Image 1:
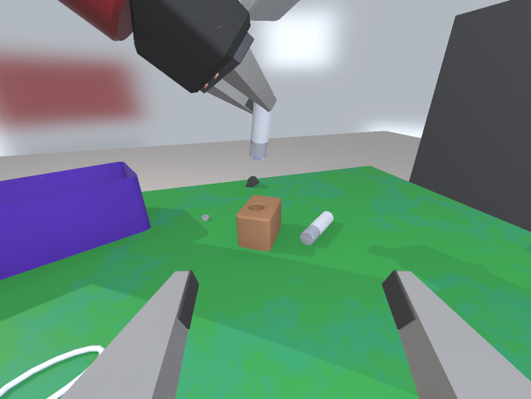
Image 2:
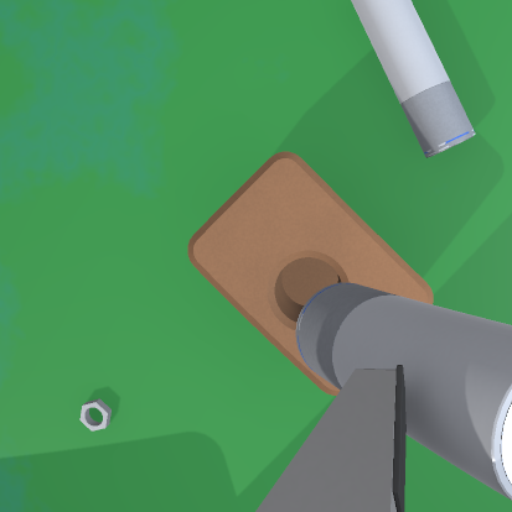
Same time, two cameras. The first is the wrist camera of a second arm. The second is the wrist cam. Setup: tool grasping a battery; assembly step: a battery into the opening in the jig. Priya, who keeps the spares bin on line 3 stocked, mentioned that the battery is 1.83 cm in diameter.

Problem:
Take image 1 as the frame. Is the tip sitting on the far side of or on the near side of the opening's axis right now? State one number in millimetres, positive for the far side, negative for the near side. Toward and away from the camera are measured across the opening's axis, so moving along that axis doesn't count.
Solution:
-6.4

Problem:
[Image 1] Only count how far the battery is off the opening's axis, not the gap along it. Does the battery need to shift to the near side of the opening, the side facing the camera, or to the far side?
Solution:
far

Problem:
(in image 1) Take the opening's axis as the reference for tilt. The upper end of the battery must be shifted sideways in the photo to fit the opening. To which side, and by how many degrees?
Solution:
Left, 7°

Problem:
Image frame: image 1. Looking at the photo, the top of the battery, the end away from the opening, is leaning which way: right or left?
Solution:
right

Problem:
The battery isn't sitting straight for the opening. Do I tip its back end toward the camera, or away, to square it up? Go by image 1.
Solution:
Away

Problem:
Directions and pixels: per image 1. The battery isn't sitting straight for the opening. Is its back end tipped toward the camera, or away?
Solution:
Toward

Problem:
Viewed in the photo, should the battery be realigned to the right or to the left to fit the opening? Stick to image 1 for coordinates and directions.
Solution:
Left

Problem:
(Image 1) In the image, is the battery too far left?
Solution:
No

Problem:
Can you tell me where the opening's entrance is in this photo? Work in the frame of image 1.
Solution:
(256, 206)

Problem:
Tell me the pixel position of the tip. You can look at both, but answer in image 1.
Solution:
(257, 155)

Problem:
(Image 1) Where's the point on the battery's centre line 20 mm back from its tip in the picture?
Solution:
(259, 139)

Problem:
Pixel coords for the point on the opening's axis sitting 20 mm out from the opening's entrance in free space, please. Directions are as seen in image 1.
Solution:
(256, 191)

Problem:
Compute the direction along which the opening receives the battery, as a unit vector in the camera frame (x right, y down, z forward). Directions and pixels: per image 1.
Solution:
[0.01, 0.90, 0.43]

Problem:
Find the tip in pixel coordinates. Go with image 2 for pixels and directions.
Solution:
(343, 331)

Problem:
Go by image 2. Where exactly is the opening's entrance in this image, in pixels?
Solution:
(308, 292)

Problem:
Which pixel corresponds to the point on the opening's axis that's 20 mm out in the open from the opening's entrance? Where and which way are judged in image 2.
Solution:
(307, 300)

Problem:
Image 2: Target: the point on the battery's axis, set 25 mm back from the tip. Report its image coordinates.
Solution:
(401, 358)

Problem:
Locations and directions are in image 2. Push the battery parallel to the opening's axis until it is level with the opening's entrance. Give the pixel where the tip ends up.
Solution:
(333, 293)

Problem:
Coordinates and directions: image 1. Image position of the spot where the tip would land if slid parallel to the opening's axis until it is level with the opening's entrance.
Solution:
(259, 208)
